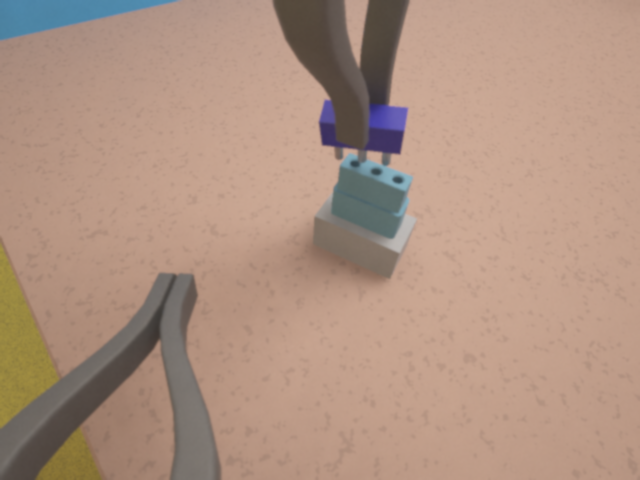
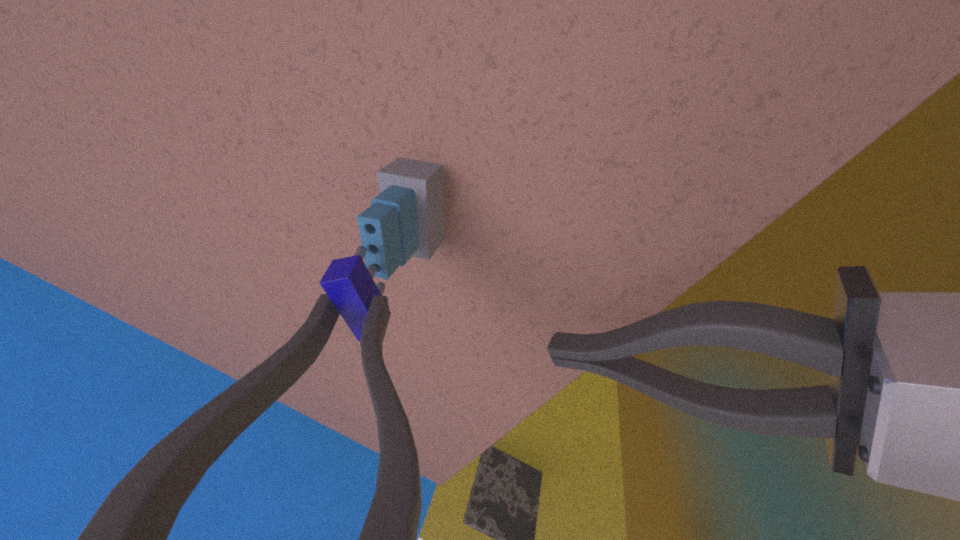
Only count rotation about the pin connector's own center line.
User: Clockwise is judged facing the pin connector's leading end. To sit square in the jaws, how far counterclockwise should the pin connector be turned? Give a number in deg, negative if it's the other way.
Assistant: 16

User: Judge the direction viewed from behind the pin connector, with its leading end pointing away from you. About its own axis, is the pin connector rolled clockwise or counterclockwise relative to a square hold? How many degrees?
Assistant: counterclockwise, 16 degrees

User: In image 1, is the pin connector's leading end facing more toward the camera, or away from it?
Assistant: away
